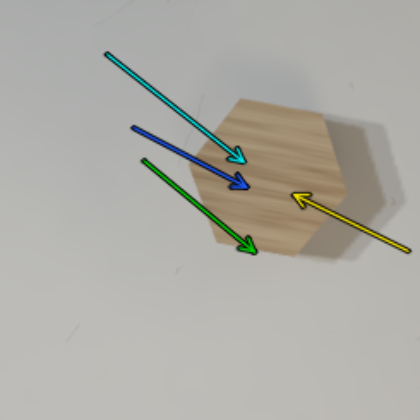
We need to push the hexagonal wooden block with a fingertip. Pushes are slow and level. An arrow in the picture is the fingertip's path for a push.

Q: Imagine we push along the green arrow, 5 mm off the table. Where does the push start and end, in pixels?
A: From [143, 160] to [254, 251]

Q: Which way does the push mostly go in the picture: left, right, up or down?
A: right

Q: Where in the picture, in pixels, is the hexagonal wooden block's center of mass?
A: [267, 179]

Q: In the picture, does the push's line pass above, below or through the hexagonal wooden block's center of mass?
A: Below it

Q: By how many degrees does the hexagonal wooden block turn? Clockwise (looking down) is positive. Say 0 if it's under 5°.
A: -53
